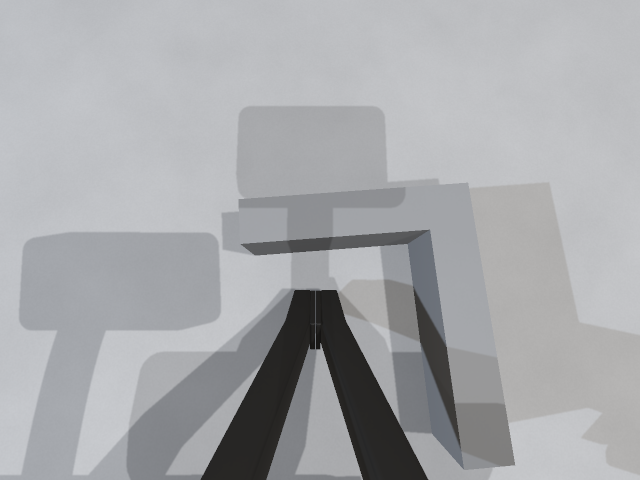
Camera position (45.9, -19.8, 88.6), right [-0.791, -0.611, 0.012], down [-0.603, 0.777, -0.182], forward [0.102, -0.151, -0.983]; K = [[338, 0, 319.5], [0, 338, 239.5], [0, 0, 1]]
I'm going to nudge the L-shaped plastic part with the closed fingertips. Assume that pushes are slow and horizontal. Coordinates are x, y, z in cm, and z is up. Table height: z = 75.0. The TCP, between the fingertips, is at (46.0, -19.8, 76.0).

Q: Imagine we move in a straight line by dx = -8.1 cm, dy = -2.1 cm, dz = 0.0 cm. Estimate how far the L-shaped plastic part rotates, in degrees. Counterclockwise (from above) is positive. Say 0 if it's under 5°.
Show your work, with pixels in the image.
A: The push goes from (315, 302) to (534, 397).
In the image, it goes mostly right.
The center of mass is at (398, 275).
The push's line passes below the center of mass.
Pushing right, below the center of mass, turns it counterclockwise.
Answer: 33

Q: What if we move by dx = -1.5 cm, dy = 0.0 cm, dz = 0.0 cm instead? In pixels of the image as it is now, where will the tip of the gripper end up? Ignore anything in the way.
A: (347, 327)

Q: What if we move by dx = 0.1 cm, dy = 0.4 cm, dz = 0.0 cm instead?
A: (306, 308)
